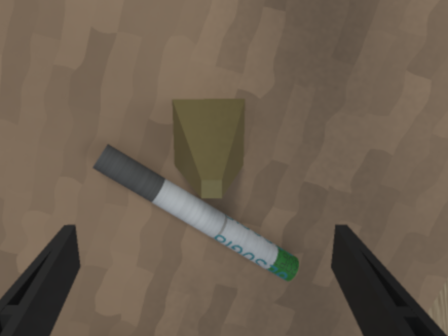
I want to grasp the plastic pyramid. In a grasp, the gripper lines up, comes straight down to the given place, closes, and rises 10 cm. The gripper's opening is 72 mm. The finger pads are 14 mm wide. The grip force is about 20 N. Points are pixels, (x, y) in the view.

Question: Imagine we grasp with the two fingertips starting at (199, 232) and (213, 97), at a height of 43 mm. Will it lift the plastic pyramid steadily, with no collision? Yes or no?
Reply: Yes
